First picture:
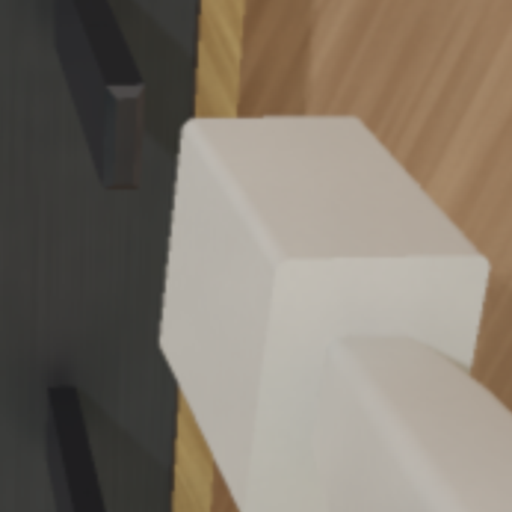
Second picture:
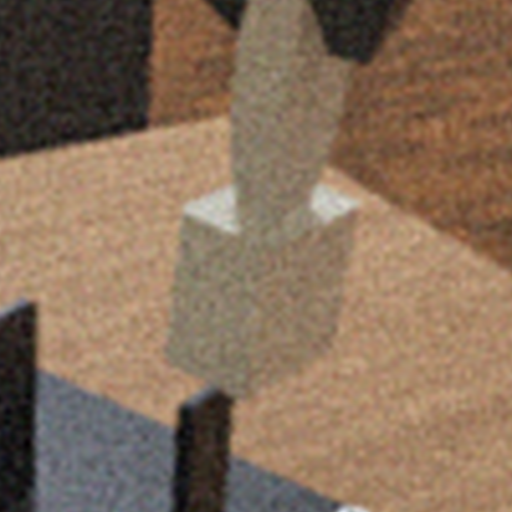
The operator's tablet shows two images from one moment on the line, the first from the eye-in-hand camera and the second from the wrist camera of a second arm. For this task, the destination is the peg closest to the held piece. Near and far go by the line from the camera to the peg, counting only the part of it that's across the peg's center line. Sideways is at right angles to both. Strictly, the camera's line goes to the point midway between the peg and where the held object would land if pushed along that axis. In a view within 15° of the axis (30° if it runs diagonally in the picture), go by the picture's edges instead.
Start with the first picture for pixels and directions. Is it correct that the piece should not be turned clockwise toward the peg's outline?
Yes
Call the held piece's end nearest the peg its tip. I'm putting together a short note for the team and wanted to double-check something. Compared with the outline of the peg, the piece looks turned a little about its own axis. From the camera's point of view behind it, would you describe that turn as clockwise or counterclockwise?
Clockwise
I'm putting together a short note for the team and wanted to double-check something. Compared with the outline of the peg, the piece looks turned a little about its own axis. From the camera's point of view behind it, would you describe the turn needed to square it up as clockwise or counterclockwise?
Counterclockwise
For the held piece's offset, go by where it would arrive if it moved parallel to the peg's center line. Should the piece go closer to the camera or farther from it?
Closer
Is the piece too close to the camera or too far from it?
Too far
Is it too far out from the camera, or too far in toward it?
Too far out from the camera, 7 mm.
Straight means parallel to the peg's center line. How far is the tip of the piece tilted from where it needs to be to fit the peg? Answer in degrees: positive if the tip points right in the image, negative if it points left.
-4°
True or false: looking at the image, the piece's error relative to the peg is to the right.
True
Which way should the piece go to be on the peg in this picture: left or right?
left
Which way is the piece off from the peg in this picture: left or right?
right
